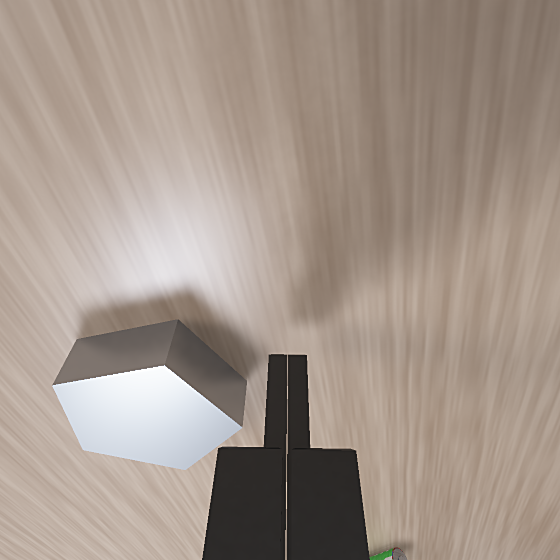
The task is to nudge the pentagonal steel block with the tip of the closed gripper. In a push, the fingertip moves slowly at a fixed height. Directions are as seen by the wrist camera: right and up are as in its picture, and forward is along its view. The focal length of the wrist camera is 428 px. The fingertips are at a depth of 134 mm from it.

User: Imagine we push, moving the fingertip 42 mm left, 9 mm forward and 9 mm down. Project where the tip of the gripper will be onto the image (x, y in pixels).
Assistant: (160, 390)

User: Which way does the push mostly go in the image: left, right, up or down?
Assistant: left

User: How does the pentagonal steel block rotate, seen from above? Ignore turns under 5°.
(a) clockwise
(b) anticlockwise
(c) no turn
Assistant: b

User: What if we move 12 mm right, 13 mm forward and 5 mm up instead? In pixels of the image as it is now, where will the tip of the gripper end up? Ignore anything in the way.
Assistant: (321, 345)

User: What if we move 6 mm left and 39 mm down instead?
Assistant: (267, 493)

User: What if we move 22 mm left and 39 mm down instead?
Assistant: (217, 492)

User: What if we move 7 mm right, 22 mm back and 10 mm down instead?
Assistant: (314, 424)
